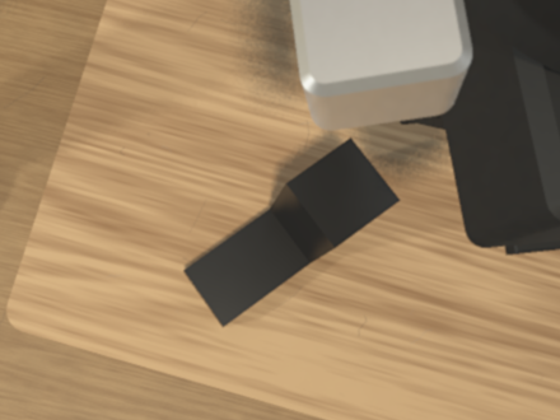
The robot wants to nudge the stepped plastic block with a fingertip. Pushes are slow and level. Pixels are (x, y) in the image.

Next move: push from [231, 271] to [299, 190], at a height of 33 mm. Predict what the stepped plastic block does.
It slides, and turns clockwise by about 30° (seen from above).
